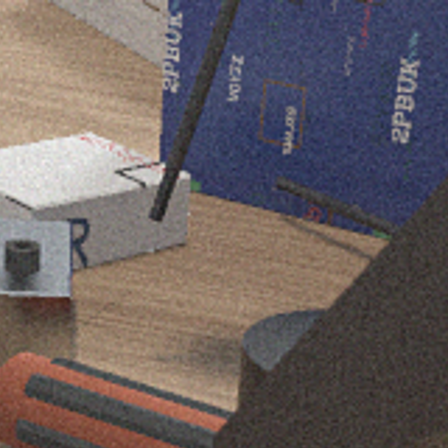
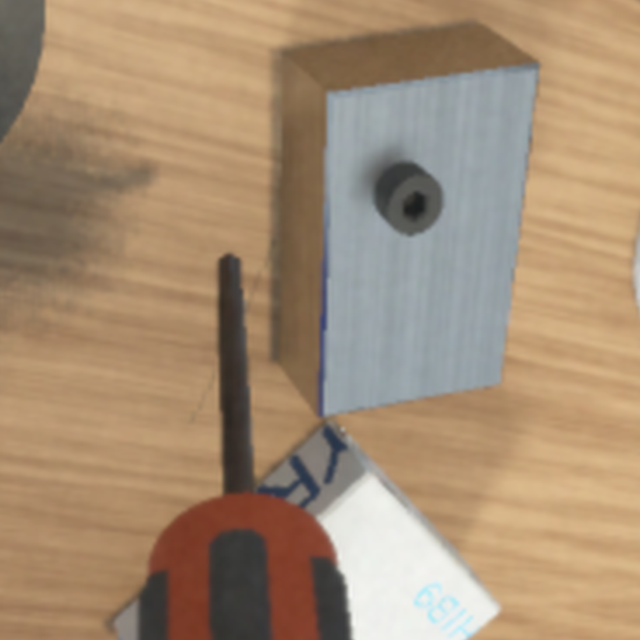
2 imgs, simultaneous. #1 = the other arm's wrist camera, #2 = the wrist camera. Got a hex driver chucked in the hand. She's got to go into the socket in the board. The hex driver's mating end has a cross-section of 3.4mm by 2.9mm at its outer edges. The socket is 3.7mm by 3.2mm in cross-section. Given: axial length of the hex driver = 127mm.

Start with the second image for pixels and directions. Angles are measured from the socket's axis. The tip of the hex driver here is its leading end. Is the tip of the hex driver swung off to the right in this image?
Yes.

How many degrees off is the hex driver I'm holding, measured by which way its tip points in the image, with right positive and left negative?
16°

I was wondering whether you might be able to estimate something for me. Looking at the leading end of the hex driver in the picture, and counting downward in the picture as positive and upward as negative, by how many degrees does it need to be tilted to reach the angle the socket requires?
+2°

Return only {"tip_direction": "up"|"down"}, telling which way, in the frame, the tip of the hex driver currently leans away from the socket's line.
{"tip_direction": "up"}

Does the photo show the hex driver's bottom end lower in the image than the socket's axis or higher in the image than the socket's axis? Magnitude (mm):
Lower, 2 mm

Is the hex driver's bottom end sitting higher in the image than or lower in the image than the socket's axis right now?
Lower

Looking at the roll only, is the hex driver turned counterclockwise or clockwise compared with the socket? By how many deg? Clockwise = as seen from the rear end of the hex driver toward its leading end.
Unclear from this view: probably between 16° clockwise and 18° counterclockwise. I'd look again from closer, or from another side.
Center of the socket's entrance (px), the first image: [22, 245]
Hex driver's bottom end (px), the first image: [155, 219]
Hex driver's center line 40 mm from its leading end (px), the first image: [221, 29]
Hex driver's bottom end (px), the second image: [228, 264]
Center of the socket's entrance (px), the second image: [416, 205]
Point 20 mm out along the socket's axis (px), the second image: [479, 266]
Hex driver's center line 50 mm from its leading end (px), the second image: [238, 486]
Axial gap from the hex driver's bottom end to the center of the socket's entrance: 7 mm
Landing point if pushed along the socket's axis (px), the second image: [213, 244]
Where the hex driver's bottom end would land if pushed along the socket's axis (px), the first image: [153, 250]

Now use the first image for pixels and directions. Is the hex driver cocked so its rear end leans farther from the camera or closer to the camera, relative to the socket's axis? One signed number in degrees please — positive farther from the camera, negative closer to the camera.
+2

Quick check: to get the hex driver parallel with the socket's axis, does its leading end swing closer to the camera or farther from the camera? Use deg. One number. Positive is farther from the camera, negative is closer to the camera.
+2

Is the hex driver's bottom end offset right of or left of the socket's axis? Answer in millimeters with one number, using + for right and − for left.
+28
